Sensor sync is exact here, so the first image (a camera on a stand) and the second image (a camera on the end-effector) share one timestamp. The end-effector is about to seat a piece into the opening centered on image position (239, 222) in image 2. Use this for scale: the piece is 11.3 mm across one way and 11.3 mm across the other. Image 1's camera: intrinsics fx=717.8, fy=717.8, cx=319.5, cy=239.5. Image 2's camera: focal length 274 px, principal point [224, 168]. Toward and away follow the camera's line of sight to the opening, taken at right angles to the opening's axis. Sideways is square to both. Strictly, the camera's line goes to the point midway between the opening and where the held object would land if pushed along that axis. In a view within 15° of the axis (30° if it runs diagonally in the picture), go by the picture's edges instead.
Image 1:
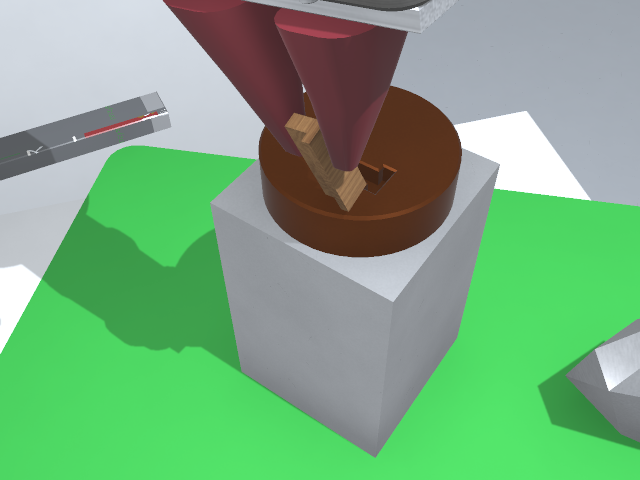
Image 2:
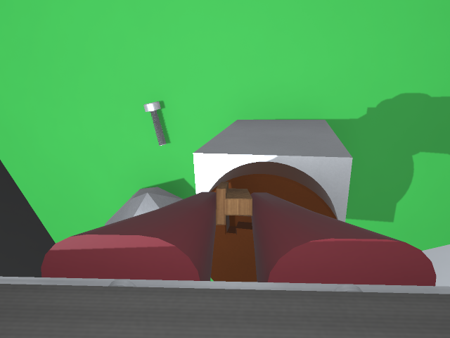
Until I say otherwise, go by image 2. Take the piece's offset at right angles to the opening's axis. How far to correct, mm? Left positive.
-7 mm

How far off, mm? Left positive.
7 mm

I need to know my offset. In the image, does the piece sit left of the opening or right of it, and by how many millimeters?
Left of it, 7 mm

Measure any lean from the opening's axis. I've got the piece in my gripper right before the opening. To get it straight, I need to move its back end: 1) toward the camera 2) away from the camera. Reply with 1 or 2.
2

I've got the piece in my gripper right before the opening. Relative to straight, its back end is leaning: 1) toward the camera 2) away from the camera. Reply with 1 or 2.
1

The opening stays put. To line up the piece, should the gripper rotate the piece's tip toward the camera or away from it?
Rotate the tip 20° toward the camera.

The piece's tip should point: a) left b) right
b

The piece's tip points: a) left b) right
a

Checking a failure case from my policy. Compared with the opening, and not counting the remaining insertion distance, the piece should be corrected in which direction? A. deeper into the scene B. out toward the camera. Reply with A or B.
A

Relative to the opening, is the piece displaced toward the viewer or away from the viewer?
Toward the viewer
